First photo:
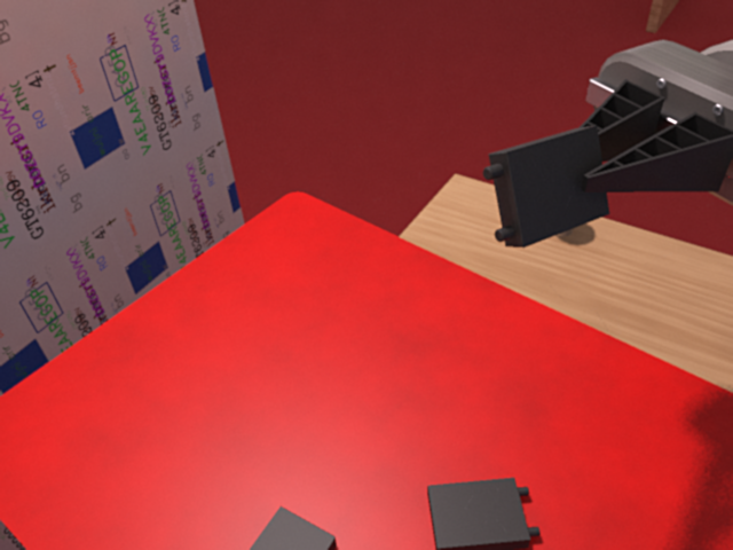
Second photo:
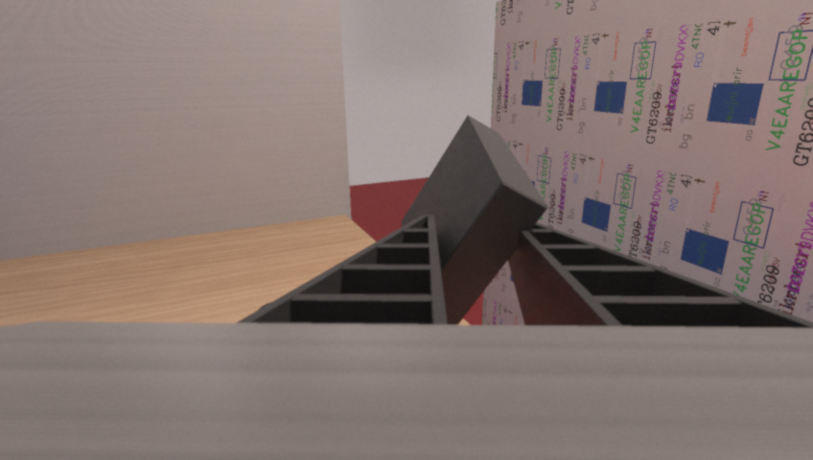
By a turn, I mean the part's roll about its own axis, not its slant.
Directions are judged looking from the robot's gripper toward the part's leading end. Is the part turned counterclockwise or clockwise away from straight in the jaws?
Clockwise
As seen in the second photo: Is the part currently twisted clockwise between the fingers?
Yes
